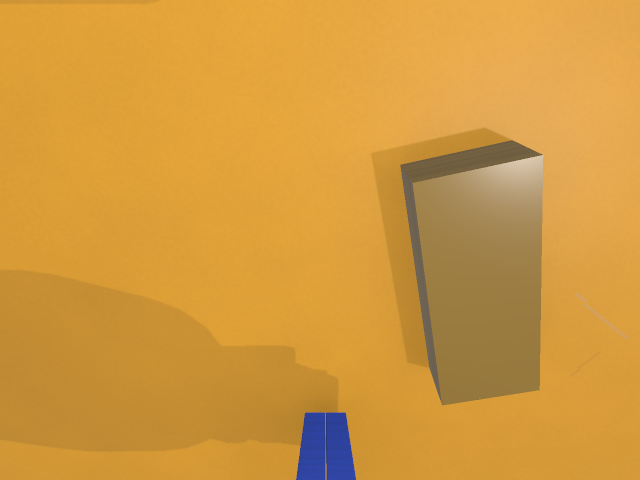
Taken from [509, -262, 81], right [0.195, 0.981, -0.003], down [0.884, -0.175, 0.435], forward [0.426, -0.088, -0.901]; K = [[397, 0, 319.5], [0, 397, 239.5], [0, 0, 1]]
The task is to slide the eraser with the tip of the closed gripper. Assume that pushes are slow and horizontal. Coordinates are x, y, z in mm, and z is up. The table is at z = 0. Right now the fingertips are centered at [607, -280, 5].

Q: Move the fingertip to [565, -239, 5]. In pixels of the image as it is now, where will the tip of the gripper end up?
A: [464, 294]

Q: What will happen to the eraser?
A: It slides, and turns counterclockwise by about 15° (seen from above).
